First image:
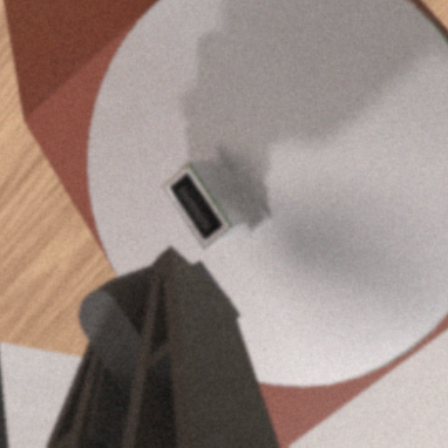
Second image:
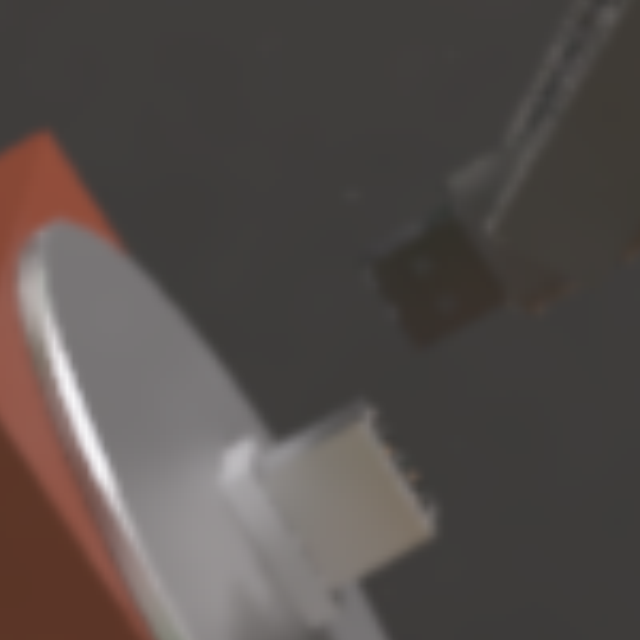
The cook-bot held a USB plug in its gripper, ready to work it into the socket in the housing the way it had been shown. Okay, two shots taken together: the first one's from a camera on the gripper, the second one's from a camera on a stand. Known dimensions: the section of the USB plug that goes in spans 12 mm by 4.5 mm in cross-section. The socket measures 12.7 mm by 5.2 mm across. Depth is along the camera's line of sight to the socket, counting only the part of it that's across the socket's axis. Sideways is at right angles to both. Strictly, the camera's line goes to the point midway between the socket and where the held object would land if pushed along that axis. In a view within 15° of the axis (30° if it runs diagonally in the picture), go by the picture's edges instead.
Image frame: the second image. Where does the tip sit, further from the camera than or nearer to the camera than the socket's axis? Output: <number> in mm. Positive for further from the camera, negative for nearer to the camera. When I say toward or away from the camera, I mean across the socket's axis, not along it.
-0.2
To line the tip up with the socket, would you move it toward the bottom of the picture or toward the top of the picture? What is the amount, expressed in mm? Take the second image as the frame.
down, 16.1 mm
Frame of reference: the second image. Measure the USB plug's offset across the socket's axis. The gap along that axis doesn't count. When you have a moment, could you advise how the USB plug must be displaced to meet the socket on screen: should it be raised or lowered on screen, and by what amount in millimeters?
Lowered, 16.1 mm
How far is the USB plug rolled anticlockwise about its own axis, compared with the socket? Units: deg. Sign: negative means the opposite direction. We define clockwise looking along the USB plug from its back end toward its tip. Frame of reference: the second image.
3.5
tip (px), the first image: (212, 294)
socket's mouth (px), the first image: (195, 206)
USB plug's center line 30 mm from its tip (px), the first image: (139, 333)
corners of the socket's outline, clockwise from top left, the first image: (168, 187), (187, 171), (224, 225), (204, 241)
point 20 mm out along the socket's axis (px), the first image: (153, 216)
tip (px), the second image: (388, 303)
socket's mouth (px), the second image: (399, 465)
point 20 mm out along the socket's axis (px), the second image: (557, 376)
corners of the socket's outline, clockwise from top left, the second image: (370, 411), (429, 505), (429, 520), (368, 425)
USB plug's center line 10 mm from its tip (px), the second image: (467, 258)
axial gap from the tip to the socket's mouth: 7.9 mm
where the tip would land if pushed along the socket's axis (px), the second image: (326, 338)
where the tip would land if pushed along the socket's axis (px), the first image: (227, 286)
